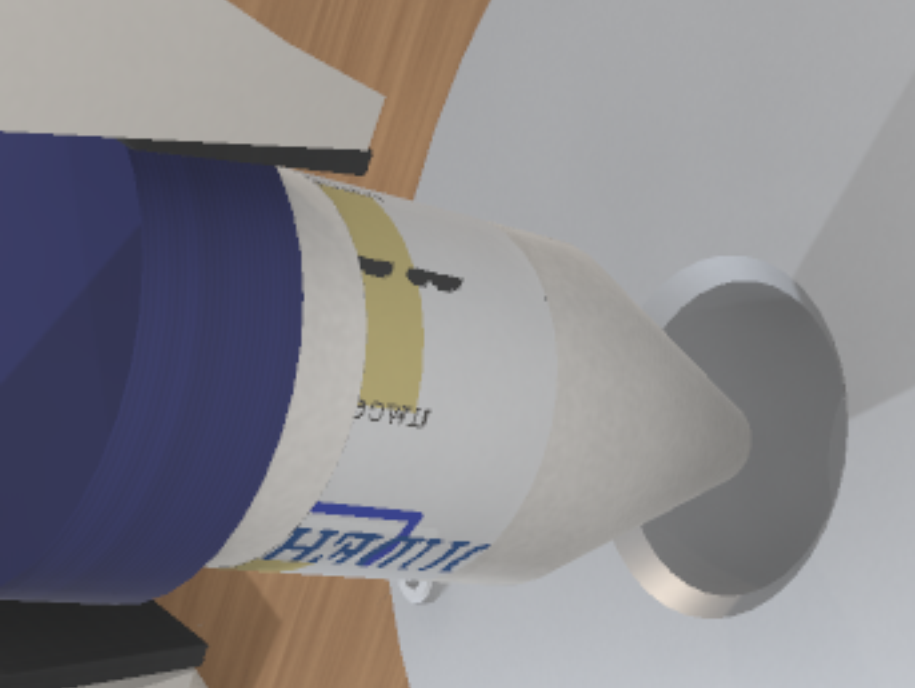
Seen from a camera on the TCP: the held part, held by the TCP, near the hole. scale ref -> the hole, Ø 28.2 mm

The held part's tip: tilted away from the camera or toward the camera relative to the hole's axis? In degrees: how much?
Away, 4.9°
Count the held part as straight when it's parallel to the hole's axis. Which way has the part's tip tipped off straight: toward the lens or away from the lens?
Away from the lens, by 4.9°.
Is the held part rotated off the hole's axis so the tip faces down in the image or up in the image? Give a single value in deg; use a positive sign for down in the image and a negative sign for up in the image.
2.5
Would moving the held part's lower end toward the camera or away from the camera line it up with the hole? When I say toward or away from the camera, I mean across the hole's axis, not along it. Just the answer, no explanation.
Away
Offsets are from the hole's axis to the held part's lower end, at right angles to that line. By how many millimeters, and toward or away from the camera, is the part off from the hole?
2 mm toward the camera.
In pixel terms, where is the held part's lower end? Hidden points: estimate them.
[721, 442]
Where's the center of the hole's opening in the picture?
[714, 435]
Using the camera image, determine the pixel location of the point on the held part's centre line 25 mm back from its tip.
[508, 408]
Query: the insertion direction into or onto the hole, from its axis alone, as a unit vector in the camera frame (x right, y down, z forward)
[0.67, 0.10, 0.73]
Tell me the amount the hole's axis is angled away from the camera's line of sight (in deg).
46.8°
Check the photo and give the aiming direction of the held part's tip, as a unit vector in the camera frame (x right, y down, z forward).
[0.60, 0.14, 0.78]
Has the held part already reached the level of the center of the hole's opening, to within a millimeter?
Yes
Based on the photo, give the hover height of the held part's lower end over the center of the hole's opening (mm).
0 mm
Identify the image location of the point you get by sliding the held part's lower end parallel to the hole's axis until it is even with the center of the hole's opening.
[725, 443]
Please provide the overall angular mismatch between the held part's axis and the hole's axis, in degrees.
5.5°
